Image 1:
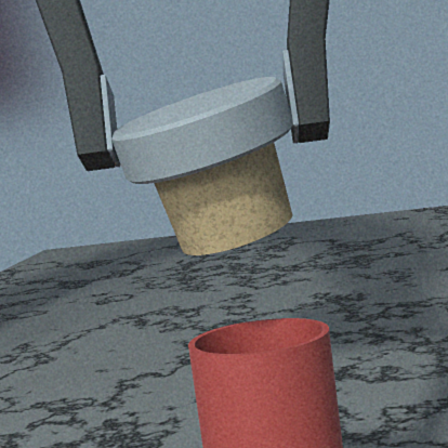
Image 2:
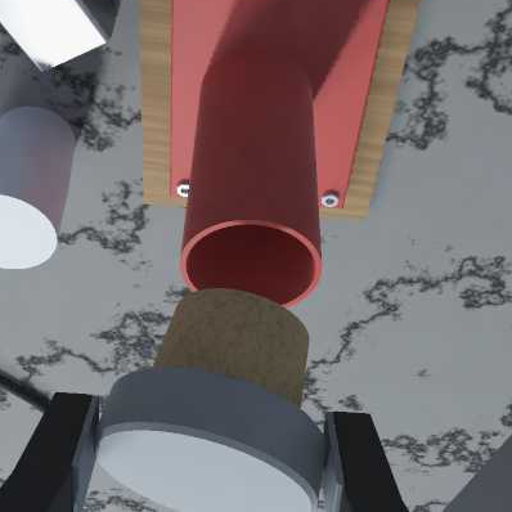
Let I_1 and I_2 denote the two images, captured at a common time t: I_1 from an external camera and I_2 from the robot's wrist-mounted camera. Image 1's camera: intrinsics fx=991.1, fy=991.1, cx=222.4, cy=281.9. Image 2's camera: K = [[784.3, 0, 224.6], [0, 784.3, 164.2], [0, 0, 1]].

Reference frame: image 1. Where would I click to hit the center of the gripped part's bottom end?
[237, 231]

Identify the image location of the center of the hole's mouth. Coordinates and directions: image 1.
[258, 335]

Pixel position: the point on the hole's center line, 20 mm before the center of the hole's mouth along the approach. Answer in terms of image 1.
[248, 256]

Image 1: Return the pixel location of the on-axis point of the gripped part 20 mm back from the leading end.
[212, 157]

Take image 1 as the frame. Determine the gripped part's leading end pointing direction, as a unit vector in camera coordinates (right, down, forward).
[0.31, 0.91, 0.28]

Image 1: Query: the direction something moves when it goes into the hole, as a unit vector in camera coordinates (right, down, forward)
[0.13, 0.98, 0.18]

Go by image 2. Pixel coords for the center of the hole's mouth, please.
[250, 269]

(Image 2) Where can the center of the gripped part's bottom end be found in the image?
[241, 327]

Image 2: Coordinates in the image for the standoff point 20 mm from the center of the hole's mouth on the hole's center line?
[248, 336]

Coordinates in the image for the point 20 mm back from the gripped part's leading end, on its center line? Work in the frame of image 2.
[218, 414]

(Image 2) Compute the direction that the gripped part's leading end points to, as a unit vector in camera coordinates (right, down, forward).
[0.24, -0.73, 0.64]

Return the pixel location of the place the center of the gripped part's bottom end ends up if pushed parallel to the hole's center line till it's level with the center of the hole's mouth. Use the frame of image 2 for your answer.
[245, 241]

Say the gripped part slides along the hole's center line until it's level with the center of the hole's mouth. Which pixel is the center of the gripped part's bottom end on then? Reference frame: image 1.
[249, 327]

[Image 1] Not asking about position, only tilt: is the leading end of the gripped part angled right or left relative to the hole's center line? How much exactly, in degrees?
11° right

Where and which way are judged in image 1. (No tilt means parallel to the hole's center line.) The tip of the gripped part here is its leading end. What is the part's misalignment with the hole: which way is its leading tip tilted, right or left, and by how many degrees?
Right, 11 degrees

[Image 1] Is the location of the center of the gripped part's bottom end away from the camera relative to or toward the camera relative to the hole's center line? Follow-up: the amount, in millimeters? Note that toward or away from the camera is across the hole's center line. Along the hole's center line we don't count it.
10.1 mm away

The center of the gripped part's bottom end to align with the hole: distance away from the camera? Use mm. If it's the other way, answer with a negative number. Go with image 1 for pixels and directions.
-10.1

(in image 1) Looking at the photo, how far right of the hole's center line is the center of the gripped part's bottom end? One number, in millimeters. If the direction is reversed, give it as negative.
-1.9

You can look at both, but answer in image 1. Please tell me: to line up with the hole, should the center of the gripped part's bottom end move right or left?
right

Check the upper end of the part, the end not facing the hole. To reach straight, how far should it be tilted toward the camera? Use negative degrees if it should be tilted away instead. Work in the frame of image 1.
-7°

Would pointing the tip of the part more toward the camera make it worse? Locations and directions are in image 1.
No

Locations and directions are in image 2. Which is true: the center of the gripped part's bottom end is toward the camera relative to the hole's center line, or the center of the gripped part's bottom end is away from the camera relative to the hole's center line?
toward

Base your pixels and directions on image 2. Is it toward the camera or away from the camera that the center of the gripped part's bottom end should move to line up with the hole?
away

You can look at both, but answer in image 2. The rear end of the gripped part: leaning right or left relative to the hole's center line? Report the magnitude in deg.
11° left
